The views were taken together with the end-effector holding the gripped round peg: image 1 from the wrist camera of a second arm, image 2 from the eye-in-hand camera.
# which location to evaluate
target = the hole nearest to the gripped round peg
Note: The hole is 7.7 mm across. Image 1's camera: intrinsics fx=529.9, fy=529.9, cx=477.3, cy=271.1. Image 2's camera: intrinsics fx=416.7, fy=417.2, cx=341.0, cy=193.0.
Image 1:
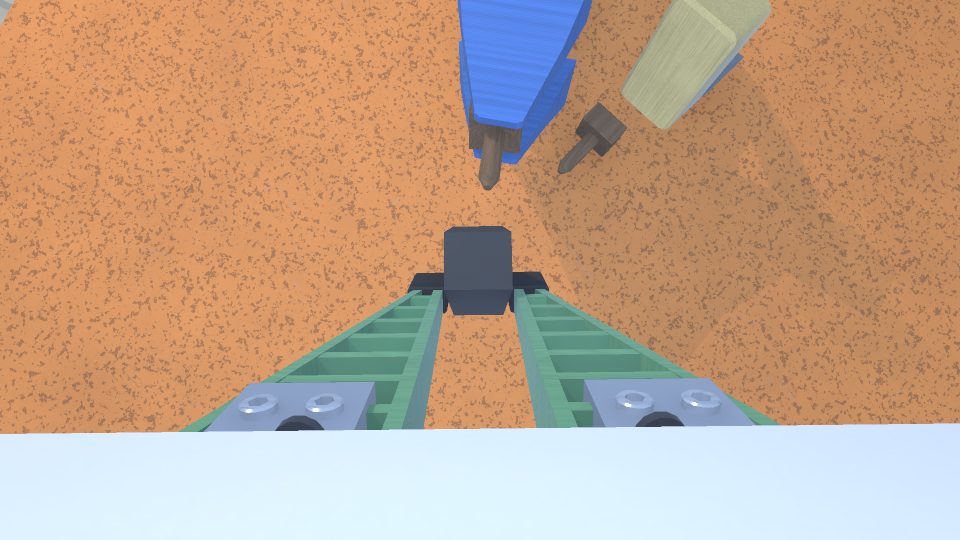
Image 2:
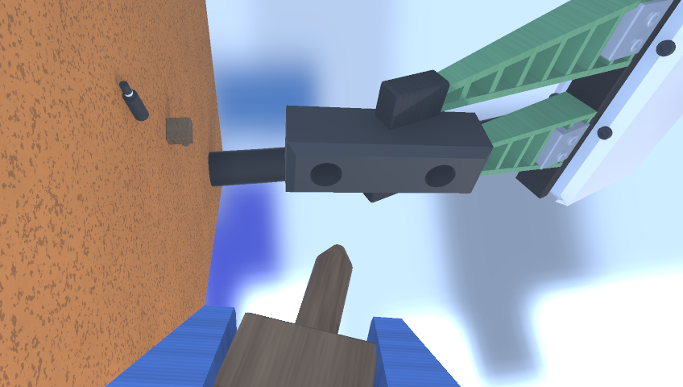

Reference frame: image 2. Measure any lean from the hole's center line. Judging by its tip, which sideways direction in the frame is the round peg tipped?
Right

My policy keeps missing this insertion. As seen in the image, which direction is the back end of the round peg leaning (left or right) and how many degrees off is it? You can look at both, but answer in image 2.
Left, 16 degrees

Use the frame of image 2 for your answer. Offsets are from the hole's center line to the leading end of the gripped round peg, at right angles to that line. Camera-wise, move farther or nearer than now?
Farther

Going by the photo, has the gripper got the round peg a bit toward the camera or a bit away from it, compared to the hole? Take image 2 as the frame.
A bit toward the camera, 3.3 mm.

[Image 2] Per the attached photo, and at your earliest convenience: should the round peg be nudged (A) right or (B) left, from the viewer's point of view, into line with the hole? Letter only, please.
B

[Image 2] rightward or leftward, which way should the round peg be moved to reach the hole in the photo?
leftward

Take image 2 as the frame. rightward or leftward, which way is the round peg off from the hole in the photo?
rightward

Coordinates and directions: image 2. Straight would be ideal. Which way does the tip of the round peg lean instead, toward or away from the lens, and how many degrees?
Away from the lens, 11°
